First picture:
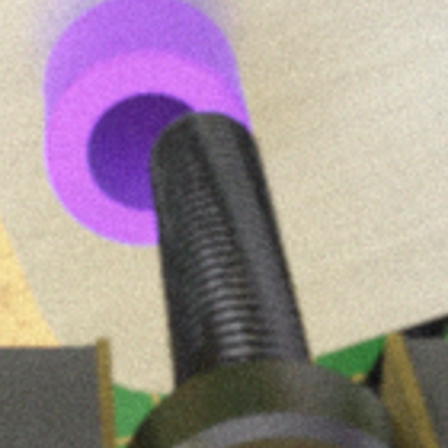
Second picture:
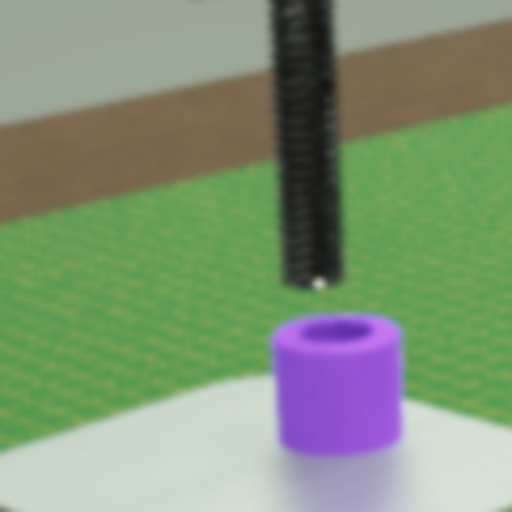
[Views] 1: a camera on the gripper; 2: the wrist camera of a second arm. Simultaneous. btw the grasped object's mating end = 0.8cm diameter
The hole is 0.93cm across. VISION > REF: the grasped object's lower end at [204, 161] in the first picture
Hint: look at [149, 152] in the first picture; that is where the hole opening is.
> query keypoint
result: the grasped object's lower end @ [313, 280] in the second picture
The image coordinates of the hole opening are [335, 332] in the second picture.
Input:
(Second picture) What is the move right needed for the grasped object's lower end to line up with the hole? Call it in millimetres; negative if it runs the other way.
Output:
2

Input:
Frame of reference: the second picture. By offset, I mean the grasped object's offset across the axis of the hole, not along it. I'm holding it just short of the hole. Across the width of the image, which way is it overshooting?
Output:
To the left.

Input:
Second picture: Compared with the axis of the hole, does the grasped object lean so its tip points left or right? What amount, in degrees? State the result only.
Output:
left, 1°

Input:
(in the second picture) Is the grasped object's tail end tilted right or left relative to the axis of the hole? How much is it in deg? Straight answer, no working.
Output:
right, 1°

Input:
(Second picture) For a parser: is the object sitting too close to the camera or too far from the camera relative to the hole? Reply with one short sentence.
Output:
It is too close to the camera.

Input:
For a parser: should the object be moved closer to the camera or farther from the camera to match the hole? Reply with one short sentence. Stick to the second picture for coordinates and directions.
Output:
It should be moved farther from the camera.

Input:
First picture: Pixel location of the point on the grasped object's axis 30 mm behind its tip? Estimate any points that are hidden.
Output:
[240, 360]

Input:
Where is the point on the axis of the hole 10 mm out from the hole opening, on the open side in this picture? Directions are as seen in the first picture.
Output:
[156, 208]

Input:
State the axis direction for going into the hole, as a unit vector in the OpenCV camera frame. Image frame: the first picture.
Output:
[0.00, -0.54, 0.84]

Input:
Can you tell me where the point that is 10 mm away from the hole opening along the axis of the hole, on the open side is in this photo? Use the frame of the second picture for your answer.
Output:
[331, 248]

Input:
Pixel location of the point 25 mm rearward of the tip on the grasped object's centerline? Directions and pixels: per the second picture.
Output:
[303, 60]

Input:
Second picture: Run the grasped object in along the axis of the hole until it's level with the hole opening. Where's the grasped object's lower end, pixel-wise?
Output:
[316, 341]

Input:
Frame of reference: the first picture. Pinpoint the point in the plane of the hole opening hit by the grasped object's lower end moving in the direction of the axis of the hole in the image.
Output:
[197, 122]
